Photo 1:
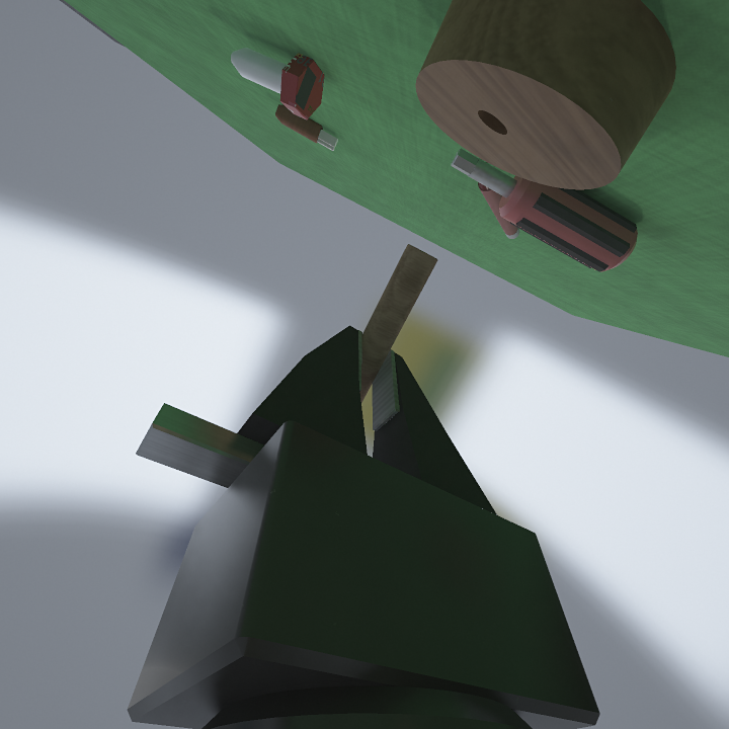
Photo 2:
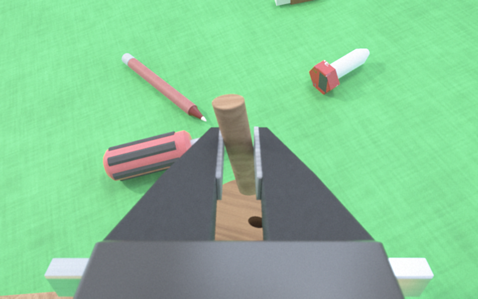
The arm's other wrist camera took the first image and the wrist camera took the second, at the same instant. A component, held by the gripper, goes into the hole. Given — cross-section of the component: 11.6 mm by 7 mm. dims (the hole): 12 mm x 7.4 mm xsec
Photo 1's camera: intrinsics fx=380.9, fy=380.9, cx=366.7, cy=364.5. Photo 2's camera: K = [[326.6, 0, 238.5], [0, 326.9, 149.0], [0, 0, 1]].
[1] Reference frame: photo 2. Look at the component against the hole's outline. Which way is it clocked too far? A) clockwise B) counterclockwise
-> B
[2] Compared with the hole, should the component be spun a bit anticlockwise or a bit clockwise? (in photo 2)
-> clockwise
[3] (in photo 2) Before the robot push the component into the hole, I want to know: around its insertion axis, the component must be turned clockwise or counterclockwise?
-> Clockwise
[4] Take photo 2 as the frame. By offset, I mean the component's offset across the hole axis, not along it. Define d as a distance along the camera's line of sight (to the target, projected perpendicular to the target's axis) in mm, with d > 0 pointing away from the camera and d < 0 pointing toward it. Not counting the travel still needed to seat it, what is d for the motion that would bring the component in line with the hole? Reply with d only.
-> -2.7
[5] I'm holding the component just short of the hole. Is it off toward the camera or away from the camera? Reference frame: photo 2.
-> It's off away from the camera.
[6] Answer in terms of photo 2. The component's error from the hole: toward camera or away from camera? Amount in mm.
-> Away from camera, 2.7 mm.
